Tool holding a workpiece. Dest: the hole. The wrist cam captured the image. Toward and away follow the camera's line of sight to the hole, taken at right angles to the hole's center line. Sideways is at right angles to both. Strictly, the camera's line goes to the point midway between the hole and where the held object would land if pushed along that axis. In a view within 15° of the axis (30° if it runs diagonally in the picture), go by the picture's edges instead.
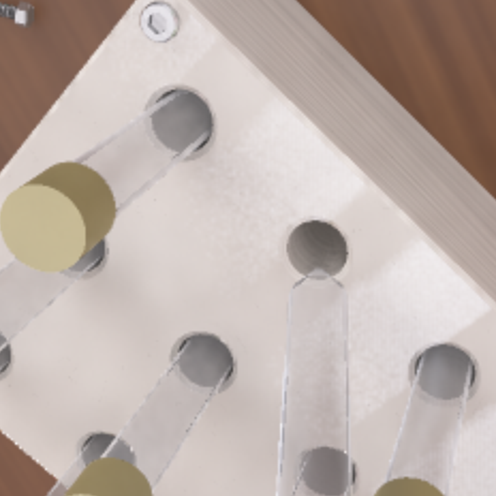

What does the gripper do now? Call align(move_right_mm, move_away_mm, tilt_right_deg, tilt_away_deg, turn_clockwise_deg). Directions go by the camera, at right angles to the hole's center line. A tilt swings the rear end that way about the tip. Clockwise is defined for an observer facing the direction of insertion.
align(-2.4, 0.0, -13, -2, 0)
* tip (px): (318, 274)
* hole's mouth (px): (315, 252)
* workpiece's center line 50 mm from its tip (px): (315, 450)
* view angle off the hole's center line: 23°
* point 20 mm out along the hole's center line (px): (291, 293)
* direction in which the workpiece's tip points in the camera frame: [0.00, -0.57, 0.82]
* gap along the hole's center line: 8 mm
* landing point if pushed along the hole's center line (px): (327, 259)
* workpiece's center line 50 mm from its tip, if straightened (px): (243, 405)
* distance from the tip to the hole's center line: 2 mm
